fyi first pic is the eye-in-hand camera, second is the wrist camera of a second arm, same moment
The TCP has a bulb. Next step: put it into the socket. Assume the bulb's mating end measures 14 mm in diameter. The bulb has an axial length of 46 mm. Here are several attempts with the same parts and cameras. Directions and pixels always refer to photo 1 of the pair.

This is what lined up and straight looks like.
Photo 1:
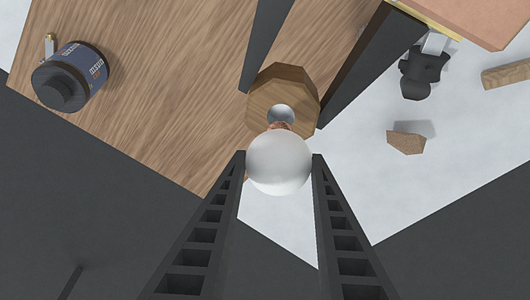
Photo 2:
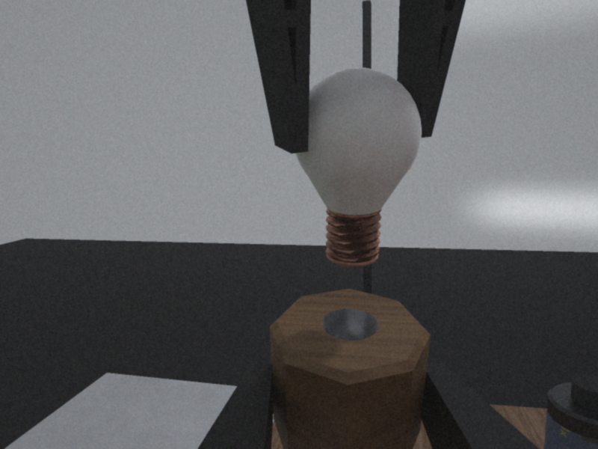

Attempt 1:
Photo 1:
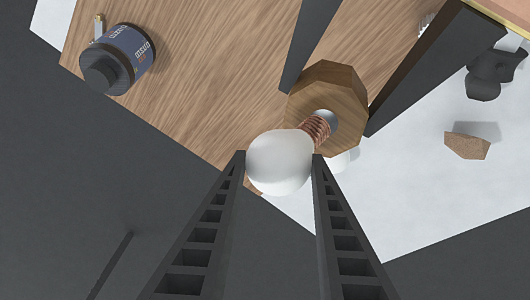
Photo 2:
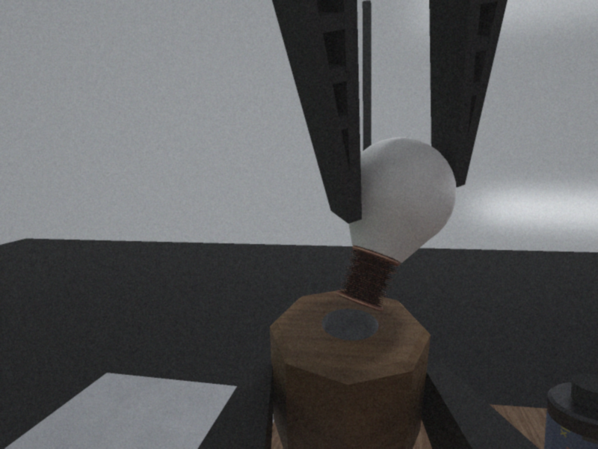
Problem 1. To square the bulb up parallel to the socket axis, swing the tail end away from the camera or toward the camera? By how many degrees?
toward, 16°

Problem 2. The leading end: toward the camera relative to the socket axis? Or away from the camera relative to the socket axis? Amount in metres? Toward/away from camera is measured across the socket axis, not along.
toward, 0.0021 m

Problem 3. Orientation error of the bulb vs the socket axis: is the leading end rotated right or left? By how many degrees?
right, 29°

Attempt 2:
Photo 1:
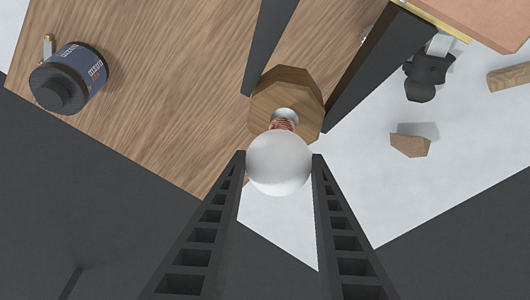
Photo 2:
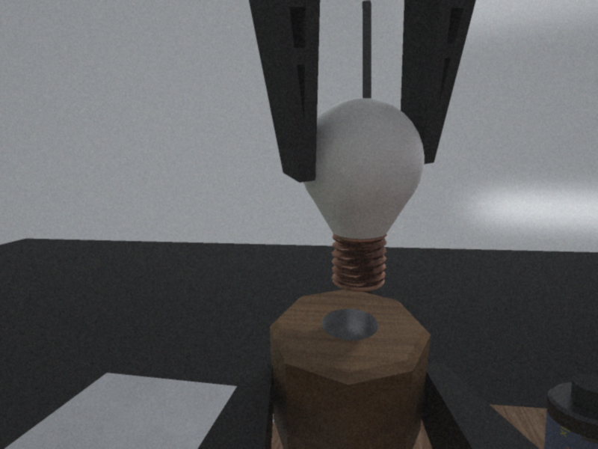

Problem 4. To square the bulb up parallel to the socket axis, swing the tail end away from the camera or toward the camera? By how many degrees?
toward, 5°

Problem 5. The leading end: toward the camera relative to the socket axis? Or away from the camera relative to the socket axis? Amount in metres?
toward, 0.0023 m

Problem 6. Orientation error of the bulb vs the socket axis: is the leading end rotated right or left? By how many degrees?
right, 2°
